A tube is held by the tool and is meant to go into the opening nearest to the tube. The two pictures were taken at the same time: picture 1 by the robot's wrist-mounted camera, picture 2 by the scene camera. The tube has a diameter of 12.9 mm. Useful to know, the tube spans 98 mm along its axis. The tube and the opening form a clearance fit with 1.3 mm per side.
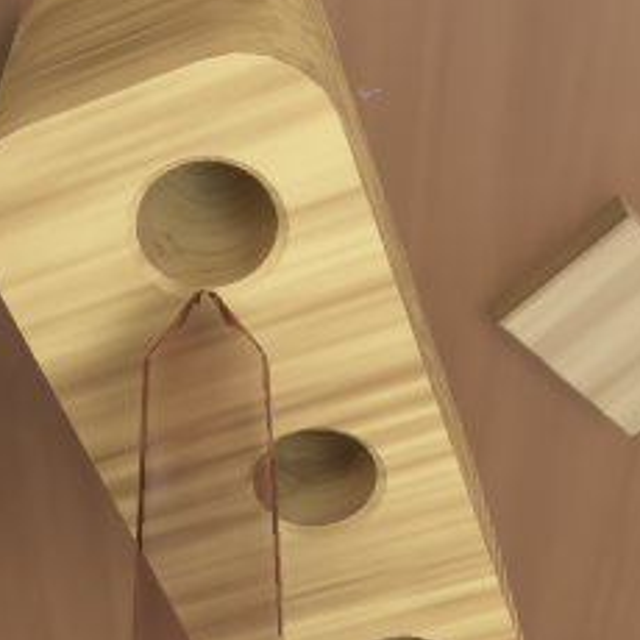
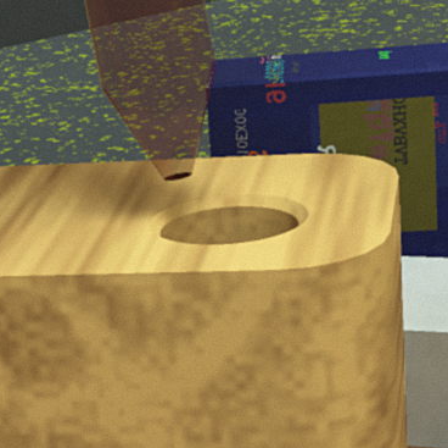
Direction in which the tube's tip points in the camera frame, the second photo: [0.22, 0.93, 0.30]
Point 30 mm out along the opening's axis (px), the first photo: (206, 391)
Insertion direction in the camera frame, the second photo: [0.12, 0.92, 0.37]

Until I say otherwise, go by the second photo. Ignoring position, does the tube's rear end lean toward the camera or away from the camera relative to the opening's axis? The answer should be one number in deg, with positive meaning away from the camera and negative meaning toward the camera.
3.3

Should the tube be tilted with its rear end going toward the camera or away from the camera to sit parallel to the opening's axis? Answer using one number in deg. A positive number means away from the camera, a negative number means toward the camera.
-3.3
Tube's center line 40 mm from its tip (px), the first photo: (207, 589)
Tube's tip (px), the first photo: (205, 301)
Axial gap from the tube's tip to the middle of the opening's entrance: 4.4 mm
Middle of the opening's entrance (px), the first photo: (206, 231)
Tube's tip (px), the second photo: (178, 176)
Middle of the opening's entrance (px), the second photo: (228, 218)
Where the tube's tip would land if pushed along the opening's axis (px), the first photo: (205, 280)

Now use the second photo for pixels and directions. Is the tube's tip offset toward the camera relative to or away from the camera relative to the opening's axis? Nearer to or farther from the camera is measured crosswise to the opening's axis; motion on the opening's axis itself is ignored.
Away

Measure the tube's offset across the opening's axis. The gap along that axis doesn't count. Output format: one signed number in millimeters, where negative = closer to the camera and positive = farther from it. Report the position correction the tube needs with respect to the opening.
-3.2
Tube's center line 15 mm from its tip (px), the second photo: (152, 45)
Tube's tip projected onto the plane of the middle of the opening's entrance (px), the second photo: (181, 213)

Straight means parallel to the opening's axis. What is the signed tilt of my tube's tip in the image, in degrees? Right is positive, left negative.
6.2°

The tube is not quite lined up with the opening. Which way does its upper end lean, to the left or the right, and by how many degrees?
To the left, 6.2°

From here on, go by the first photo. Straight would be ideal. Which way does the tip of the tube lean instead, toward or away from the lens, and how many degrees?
Toward the lens, 7.1°

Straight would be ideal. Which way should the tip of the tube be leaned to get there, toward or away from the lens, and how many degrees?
Away from the lens, 7.1°
